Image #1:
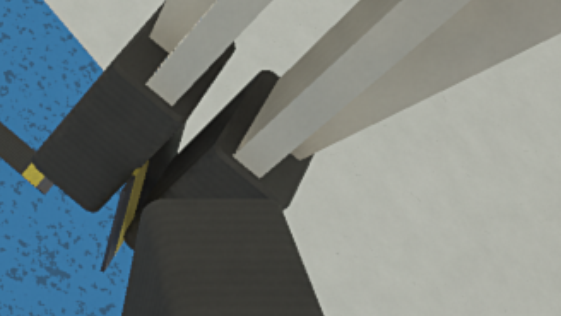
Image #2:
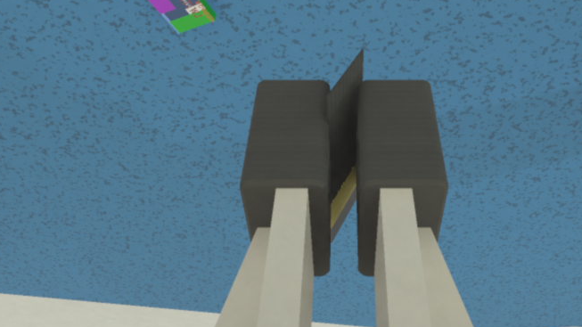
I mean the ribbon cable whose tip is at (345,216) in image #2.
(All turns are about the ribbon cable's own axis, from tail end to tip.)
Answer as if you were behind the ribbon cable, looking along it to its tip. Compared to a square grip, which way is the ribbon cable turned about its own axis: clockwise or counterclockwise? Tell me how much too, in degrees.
Clockwise, 24°
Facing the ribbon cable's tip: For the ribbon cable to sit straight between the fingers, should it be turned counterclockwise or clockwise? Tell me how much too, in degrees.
Clockwise, 24°
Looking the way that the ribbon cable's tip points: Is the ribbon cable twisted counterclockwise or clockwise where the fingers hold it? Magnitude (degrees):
Clockwise, 24°
